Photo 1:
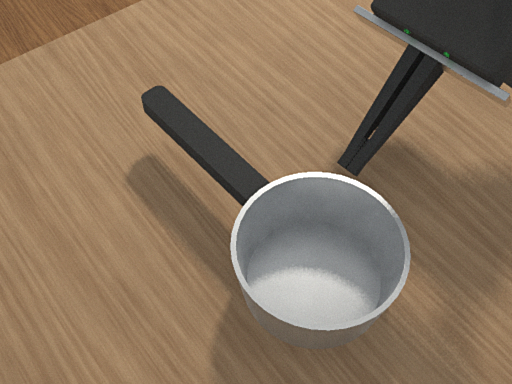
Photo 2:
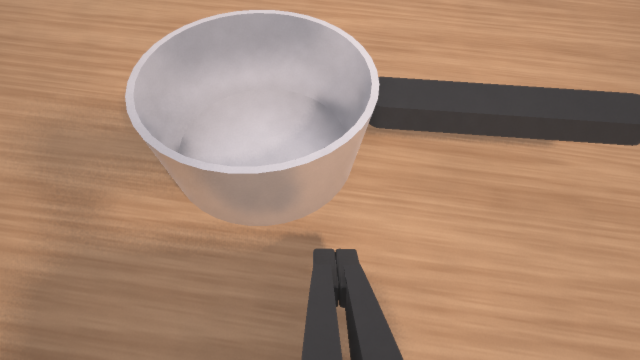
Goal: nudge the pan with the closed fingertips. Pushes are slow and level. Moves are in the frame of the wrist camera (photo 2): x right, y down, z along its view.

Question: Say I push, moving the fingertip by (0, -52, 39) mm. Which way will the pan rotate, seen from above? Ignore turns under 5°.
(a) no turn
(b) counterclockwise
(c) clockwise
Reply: b
